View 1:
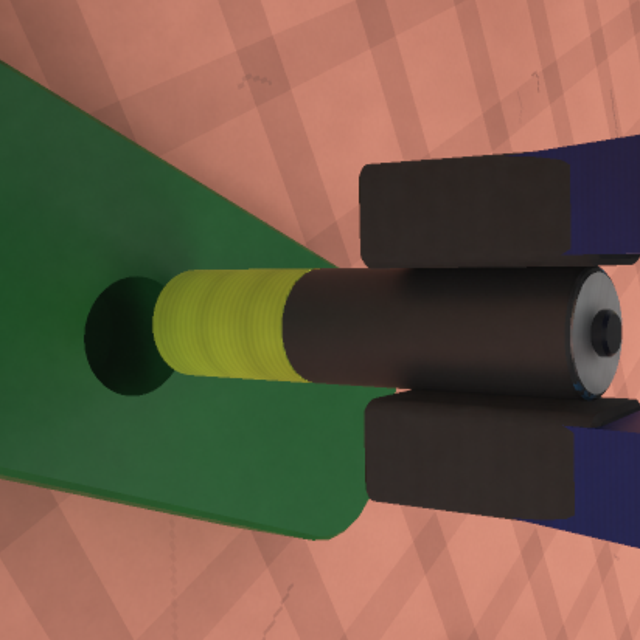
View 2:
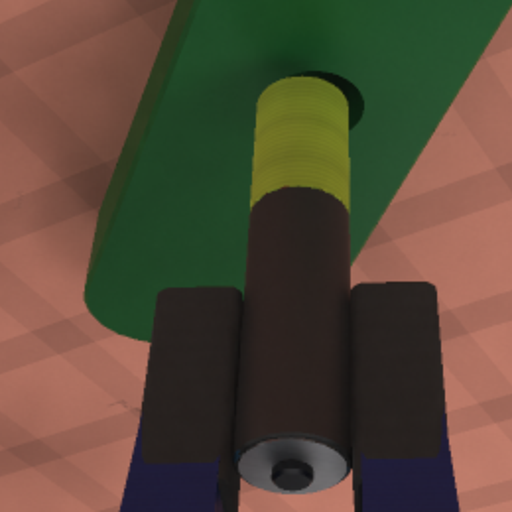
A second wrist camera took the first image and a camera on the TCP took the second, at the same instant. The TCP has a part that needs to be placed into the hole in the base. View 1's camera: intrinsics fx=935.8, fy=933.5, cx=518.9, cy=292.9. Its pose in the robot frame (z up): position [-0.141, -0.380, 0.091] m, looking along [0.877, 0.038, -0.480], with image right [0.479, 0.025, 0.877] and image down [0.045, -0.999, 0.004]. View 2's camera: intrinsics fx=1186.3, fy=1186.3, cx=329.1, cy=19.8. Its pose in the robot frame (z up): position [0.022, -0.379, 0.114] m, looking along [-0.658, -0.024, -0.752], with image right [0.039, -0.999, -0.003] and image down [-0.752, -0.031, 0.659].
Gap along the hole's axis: 3.7 mm
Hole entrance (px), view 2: (314, 106)
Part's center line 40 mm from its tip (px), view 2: (293, 425)
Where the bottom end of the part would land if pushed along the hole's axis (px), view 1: (167, 321)
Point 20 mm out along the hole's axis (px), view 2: (312, 240)
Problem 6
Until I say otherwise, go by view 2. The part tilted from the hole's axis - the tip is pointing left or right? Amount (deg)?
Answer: 0 deg
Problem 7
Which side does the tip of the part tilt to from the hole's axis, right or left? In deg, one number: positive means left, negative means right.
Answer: 0
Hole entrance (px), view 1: (137, 336)
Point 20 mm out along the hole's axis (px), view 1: (292, 341)
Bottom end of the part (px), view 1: (193, 322)
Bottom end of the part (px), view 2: (302, 106)
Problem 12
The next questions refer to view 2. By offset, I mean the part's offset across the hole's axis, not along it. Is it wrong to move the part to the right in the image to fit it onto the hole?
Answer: No
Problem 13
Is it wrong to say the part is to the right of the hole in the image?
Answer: Yes
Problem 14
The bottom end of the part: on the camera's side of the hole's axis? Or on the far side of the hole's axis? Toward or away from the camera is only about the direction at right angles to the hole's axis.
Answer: Camera's side
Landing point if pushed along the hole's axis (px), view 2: (303, 84)
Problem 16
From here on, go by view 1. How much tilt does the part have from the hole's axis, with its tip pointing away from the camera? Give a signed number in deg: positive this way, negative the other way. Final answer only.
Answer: 0
